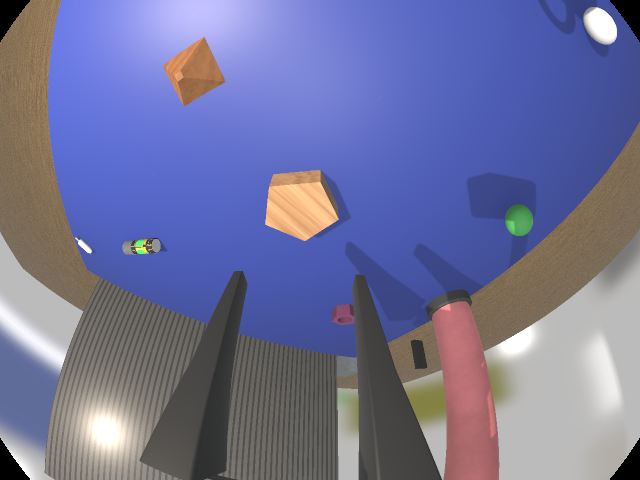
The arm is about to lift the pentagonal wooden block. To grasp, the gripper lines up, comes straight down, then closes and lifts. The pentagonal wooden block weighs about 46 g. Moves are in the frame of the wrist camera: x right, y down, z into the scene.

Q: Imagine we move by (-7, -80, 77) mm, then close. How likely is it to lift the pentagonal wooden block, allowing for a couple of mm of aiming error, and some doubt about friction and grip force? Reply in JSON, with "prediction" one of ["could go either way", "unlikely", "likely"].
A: {"prediction": "likely"}
